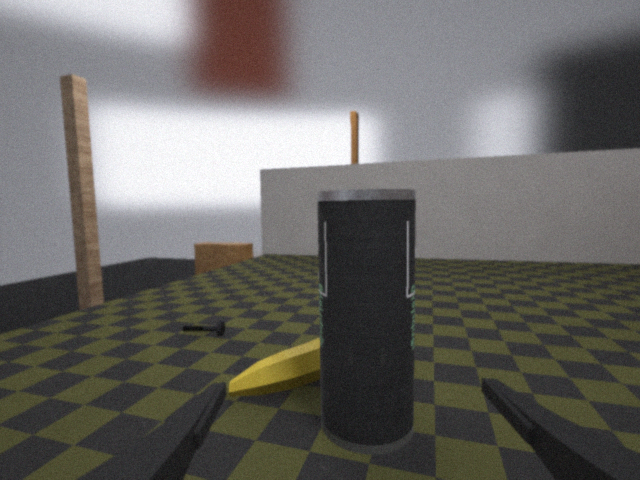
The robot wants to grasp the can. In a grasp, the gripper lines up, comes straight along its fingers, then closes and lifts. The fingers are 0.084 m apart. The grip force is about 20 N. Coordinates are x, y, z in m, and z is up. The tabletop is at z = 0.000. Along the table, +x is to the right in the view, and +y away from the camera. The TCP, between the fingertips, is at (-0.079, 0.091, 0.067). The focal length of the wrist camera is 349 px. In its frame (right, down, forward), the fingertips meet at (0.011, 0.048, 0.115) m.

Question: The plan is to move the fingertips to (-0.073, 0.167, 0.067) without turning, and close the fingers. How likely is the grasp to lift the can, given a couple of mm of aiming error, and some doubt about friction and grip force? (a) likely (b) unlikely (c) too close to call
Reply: a

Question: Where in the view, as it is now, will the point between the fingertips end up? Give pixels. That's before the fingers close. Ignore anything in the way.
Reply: (351, 314)

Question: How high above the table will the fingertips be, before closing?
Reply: 0.067 m

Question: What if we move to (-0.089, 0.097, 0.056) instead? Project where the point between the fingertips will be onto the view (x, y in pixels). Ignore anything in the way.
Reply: (324, 407)

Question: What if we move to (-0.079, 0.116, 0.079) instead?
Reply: (347, 325)

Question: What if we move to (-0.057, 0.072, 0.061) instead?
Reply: (438, 440)
